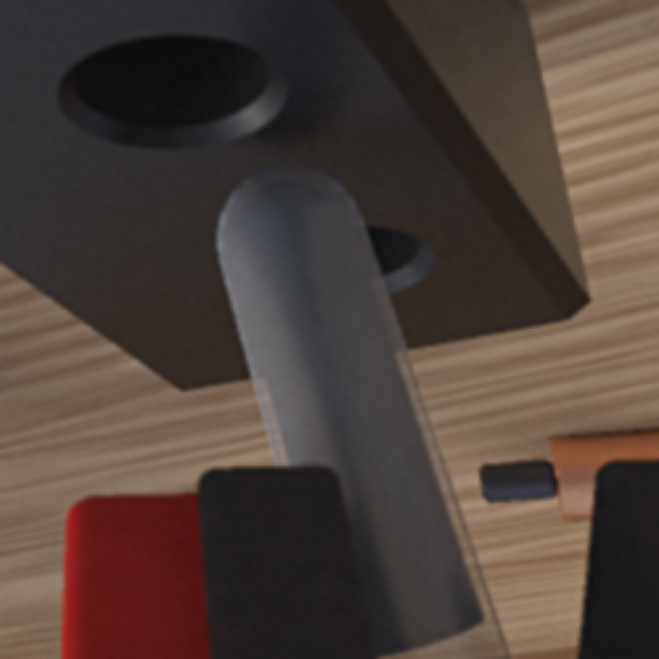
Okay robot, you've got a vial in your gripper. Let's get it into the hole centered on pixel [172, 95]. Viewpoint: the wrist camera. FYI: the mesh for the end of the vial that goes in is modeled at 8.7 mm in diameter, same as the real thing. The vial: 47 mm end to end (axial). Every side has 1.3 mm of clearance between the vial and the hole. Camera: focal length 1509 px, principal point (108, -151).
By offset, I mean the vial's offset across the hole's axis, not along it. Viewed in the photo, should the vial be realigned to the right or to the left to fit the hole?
Left
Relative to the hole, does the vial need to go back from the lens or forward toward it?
Forward toward the lens, 8.0 mm.
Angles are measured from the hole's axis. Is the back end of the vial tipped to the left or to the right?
right
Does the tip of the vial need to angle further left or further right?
Further right
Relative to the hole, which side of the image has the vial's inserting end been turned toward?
Left
